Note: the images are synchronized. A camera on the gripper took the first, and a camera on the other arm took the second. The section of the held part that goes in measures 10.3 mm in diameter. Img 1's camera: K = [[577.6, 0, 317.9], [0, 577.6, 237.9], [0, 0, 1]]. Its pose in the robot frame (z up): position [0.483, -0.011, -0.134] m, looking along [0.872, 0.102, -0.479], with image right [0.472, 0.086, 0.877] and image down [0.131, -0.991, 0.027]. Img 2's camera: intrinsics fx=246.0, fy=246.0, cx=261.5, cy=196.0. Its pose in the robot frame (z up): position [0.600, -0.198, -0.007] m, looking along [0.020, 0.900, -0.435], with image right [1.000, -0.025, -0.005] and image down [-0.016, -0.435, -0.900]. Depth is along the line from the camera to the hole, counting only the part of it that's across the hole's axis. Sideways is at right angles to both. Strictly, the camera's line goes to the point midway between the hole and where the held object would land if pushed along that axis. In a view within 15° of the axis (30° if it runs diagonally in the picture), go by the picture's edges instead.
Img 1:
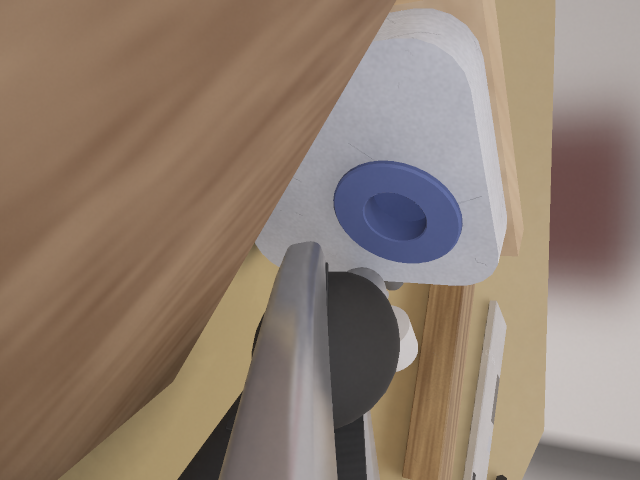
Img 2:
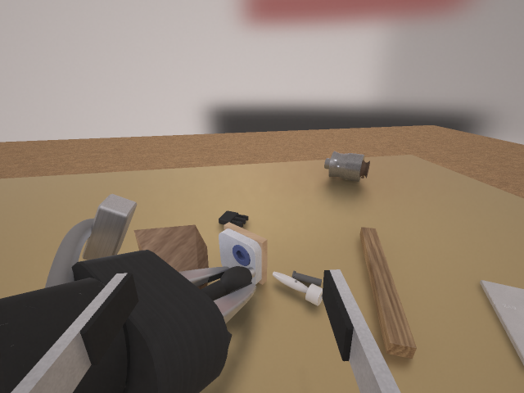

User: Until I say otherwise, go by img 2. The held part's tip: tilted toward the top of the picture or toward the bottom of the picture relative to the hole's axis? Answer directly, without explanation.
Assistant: down
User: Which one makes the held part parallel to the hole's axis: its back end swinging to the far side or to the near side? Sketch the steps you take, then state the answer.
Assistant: If it were straight, the held part would be seen about 56° from end-on
It's seen about 64° from end-on
Its back end leans 64 - 56 = 8° to the far side, so its tip points to the near side
=> near side
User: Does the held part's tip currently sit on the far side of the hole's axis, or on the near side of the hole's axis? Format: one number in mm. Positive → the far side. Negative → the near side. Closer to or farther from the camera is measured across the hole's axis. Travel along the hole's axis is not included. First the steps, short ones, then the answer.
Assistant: Img 2: tip at (253, 271), hole at (240, 255)
Img 1: tip at (366, 284), hole at (394, 218)
Let g be the gap along the axis, d the offset away from img 2's camera, and s the offset downward in img 2
s ≈ 20.1 mm
In img 2 it looks -1.1 mm out along the axis: 0.83 g + 0.55 d - 0.03 s = -1.1
In img 1 it looks 0.1 mm across the axis (right is positive): -0.99 d - 0.13 s = 0.1
Solving: g = 1.2 mm, d = -2.7 mm
=> -2.7
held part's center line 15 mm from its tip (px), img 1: (339, 327)
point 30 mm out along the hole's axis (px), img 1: (338, 349)
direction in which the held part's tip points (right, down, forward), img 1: [0.41, -0.49, 0.77]
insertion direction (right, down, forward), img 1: [0.37, -0.68, 0.63]
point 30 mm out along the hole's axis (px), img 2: (219, 272)
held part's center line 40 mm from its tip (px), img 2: (218, 290)
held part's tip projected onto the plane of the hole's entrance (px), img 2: (253, 270)
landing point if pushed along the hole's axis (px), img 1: (368, 280)
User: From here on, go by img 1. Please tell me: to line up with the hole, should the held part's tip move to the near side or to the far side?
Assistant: near side
